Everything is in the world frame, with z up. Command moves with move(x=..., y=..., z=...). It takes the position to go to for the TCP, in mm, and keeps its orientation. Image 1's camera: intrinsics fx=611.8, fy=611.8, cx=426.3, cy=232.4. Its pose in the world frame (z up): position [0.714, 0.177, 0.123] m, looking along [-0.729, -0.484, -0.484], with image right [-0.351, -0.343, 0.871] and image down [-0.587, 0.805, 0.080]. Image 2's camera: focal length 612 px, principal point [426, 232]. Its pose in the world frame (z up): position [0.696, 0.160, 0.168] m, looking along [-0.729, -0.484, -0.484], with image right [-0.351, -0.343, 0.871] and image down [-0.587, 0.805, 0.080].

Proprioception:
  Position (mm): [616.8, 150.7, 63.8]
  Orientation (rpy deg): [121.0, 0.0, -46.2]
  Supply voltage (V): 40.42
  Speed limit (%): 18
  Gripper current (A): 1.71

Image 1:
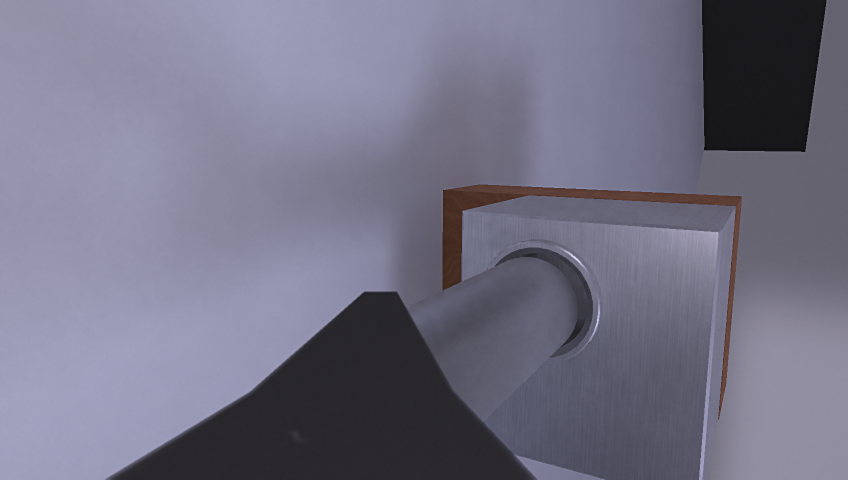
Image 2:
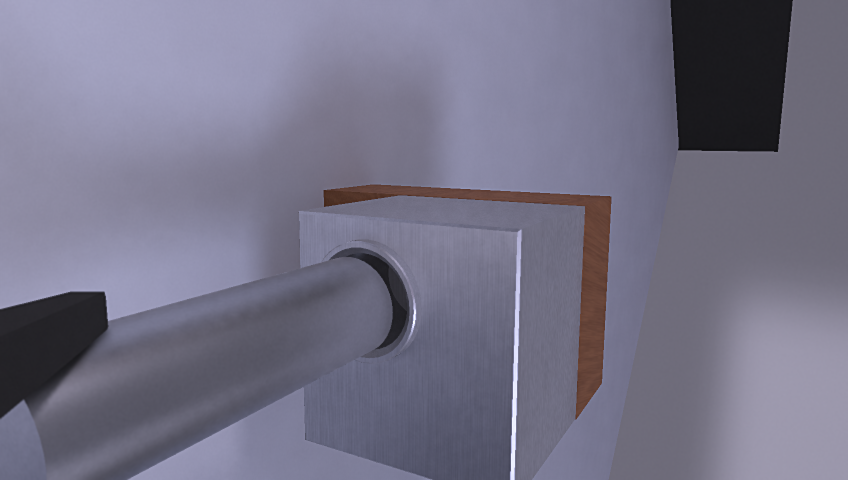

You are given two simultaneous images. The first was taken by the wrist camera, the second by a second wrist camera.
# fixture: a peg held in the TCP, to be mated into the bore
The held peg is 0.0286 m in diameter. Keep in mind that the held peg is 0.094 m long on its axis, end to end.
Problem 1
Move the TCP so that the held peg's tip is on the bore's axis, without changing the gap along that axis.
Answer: move(x=616.8, y=150.8, z=64.7)
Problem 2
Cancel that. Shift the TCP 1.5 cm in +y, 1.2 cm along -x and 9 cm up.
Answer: move(x=604.8, y=165.7, z=153.8)
